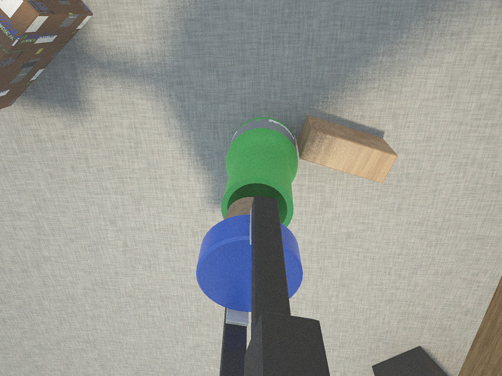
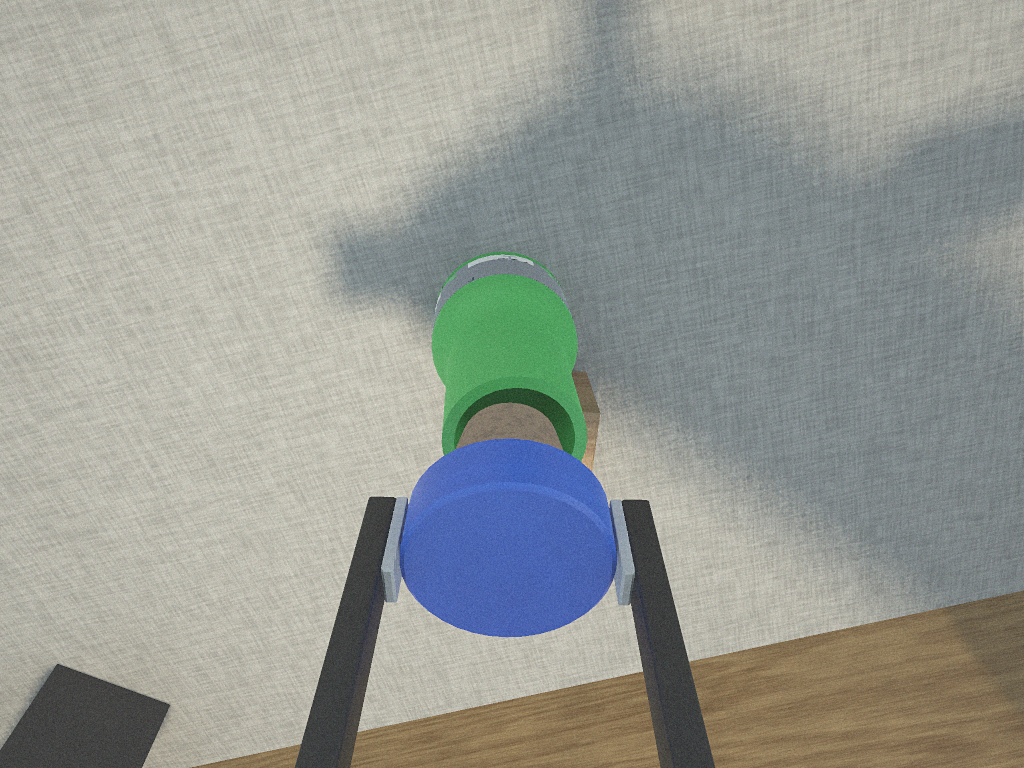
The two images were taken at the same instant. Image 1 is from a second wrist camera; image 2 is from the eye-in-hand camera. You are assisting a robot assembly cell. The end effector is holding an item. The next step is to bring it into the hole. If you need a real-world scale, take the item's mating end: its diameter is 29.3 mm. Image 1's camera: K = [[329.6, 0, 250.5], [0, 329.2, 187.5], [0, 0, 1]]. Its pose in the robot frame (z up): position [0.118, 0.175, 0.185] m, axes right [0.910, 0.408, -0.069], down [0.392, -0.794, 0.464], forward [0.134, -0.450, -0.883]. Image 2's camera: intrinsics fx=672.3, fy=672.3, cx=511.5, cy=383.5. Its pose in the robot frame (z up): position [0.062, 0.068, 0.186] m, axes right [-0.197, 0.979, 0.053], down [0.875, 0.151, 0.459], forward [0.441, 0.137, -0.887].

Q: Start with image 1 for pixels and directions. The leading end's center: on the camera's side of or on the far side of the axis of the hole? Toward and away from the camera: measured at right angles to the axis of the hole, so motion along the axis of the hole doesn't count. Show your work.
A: Image 1: leading end at (250, 216), hole at (257, 209)
Image 2: leading end at (509, 442), hole at (514, 441)
Let g be the gap along the axis, d the offset away from image 1's camera, and s the offset to the right in image 1
s ≈ -3.0 mm
In image 1 it looks 3.5 mm out along the axis: 0.52 g + 0.85 d + 0.01 s = 3.5
In image 2 it looks -1.3 mm across the axis (right is positive): -1.0 d + 0.04 s = -1.3
Solving: g = 4.9 mm, d = 1.2 mm
Answer: Far side
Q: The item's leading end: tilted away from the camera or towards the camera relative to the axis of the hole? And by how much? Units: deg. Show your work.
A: If it were straight, the item would be seen about 33° from end-on
It's seen about 37° from end-on
Its tail end leans 37 - 33 = 4° away from the camera, so its leading end points towards the camera
Answer: Towards, 4°
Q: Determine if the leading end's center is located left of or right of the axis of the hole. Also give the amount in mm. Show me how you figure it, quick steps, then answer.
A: Leading end at (250, 216), hole at (257, 209)
Gap along the axis ≈ 4.8 mm
Pushed straight in, it lands at (250, 211)
Its miss has a component of 6.1 px left
Scale that way ≈ 2.02 px/mm
Offset = 6.1 / 2.02 = 3.0 mm
Answer: Left, 3.0 mm
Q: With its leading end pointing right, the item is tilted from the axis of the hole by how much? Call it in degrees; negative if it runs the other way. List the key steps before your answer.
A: Leading end at (250, 216)
30 mm back along its center line: (249, 260)
If it were straight, that would be at (244, 256)
The difference has a component of 5.3 px right
At about 2.47 px/mm, that's 5.3 / 2.47 = 2.1 mm
Its tail end leans asin(2.1 / 30) = 4° that way, so its leading end points left
Answer: -4
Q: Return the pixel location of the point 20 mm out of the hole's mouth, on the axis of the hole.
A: (254, 233)
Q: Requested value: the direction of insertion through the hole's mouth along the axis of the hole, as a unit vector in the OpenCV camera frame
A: [0.07, -0.46, 0.88]
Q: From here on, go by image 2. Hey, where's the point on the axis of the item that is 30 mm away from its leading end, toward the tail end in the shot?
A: (508, 532)
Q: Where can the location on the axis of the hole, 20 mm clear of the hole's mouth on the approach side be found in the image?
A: (520, 490)
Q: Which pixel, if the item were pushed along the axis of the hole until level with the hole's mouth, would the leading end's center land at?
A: (508, 431)
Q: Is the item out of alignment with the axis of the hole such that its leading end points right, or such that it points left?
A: Right
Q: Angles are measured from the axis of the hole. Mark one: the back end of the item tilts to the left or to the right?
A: left
